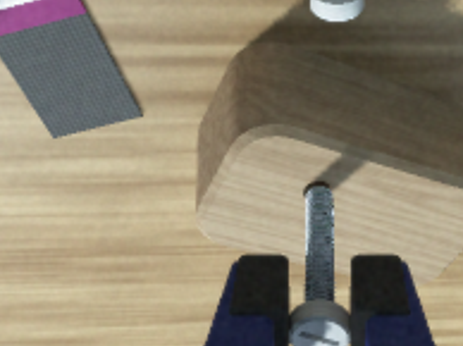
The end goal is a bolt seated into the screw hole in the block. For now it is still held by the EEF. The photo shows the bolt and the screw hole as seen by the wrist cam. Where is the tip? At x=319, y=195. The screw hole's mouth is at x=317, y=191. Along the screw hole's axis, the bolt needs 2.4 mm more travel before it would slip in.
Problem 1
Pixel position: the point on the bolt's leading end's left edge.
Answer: x=306, y=196
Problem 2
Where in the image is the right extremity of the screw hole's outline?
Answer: x=332, y=190
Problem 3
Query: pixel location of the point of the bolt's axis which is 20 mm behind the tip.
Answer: x=319, y=260
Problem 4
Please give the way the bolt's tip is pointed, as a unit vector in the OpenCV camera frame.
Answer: [0.00, -0.67, 0.75]
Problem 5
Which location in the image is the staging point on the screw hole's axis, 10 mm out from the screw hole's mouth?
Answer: x=321, y=225
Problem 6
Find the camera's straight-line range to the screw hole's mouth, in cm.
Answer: 18.5 cm
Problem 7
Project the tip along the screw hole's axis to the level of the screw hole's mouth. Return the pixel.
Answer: x=318, y=187
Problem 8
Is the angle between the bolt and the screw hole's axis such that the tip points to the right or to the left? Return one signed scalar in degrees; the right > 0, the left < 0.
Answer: 4
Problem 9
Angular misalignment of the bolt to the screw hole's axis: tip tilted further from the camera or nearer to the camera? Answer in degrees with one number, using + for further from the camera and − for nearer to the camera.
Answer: 6
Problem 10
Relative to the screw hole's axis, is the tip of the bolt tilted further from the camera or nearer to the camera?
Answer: Further
